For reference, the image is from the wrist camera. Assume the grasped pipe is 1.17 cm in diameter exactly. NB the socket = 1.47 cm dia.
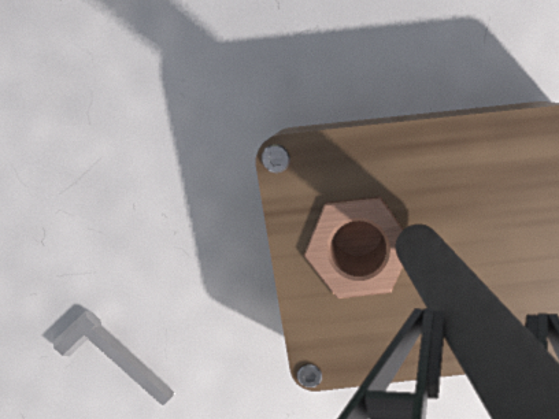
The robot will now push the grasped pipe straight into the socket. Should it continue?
Not yet. Swing the grasped pipe's back end 4° left, pivoting on its tip. Move the grasped pipe 15.0 mm left and 1.9 mm down in the image. Then push it straight in.
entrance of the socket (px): (358,249)
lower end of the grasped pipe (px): (418,247)
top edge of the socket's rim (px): (357,221)
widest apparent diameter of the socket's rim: 57 px
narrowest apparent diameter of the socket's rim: 56 px
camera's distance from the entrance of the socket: 19.9 cm
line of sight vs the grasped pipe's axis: 14°
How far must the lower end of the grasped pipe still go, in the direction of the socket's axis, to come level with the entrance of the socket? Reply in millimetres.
Unclear from nearly end-on: probably 0 to 14 mm. A side view would settle it.
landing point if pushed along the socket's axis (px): (415,241)
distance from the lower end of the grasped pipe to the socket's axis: 15.1 mm
